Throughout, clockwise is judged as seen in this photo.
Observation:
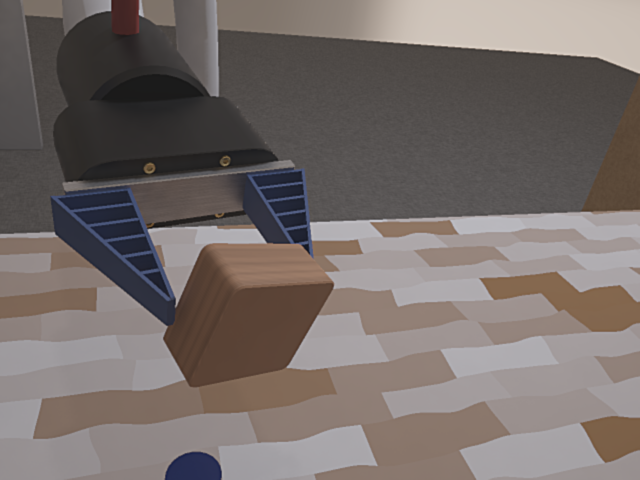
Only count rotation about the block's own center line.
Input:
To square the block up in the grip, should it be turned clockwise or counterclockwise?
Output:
Counterclockwise
